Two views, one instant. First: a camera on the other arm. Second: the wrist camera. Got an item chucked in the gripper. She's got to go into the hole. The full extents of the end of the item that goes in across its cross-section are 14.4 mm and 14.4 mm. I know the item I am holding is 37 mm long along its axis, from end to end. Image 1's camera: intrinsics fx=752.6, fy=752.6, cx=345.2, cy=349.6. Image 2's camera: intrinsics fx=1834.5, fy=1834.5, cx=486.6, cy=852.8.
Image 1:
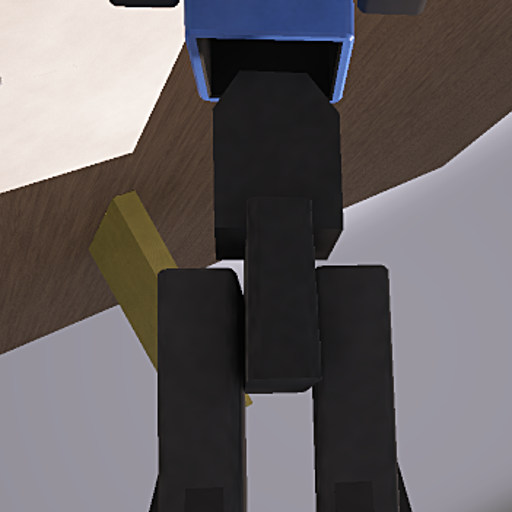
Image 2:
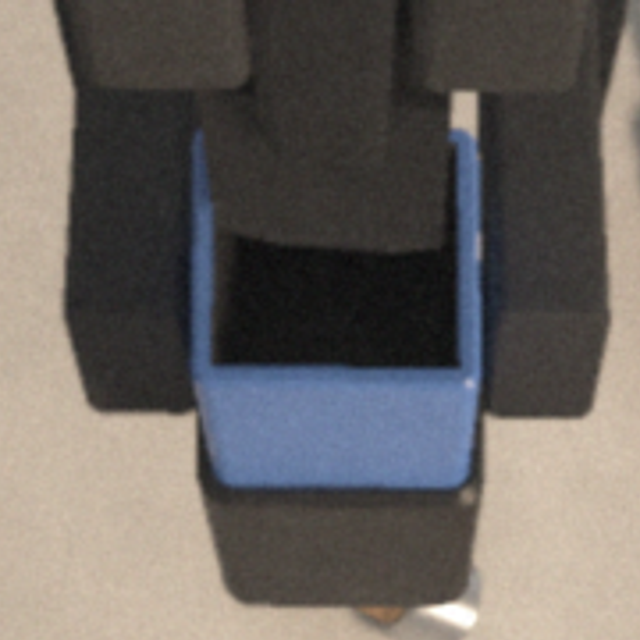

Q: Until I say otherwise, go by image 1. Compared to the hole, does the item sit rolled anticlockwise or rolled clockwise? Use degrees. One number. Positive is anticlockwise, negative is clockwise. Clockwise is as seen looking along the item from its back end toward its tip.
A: -4

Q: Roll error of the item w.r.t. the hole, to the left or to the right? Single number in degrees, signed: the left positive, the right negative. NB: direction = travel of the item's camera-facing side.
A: -4

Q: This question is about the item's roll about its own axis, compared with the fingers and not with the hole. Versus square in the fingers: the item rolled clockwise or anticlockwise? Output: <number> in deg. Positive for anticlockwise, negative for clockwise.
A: -5

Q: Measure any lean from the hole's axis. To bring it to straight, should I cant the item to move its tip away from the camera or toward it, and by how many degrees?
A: Tip toward the camera, 3°

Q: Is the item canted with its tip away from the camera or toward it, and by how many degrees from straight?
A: Tip away from the camera, 3°

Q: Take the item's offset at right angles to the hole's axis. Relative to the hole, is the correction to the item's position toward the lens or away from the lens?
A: Away from the lens

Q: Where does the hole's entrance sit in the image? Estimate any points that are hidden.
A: x=270, y=72

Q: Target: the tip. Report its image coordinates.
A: x=271, y=87

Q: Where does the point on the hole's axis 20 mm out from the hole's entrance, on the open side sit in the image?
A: x=272, y=226

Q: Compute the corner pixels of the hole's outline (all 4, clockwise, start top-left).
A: x=199, y=39, x=340, y=42, x=329, y=99, x=211, y=97

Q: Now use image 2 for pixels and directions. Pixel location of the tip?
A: x=336, y=194

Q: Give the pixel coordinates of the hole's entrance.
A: x=336, y=252

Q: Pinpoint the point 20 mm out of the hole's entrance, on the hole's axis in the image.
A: x=328, y=82

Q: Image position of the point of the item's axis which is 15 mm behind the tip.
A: x=334, y=49

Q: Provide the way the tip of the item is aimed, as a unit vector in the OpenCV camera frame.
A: [-0.07, 0.23, 0.97]

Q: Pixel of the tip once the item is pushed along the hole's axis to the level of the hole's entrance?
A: x=337, y=218

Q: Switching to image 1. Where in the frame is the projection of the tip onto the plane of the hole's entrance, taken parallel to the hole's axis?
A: x=271, y=63
